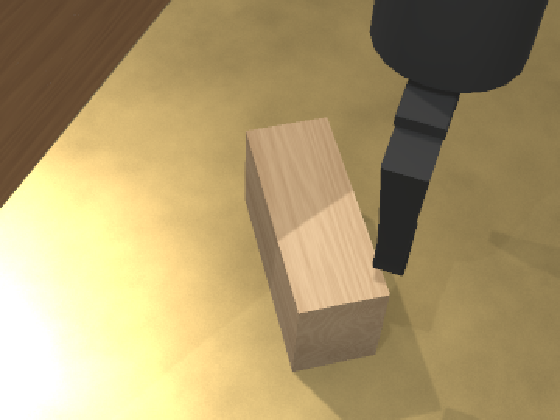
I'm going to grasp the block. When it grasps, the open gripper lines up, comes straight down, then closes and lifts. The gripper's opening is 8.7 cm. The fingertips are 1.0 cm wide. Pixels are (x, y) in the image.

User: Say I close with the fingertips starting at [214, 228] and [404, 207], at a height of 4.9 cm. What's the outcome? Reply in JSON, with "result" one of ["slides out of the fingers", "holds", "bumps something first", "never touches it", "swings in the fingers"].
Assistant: {"result": "holds"}
